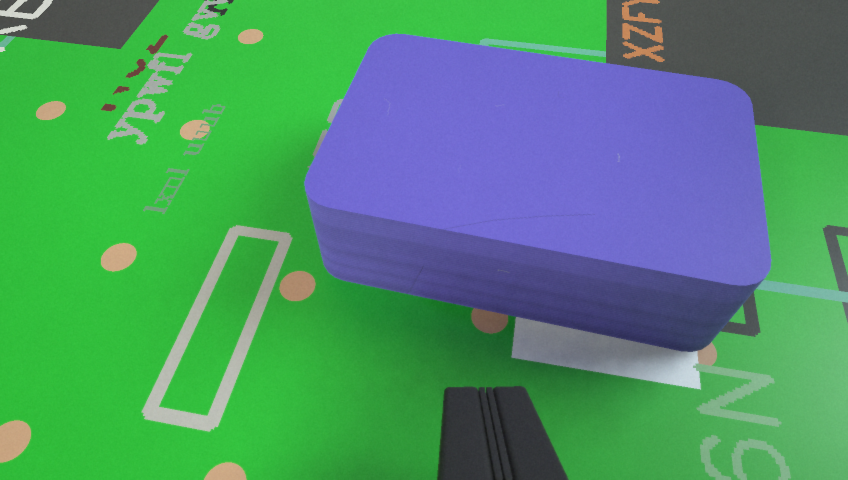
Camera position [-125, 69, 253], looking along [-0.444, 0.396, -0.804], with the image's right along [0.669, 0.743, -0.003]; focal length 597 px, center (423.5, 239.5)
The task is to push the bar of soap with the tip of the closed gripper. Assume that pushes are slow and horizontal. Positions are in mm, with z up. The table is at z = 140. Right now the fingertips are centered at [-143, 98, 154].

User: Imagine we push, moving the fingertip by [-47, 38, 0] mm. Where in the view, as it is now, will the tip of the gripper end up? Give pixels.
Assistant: [452, 170]

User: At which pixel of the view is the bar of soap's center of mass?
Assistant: [531, 179]

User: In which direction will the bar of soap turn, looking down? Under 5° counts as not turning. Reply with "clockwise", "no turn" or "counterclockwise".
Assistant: clockwise
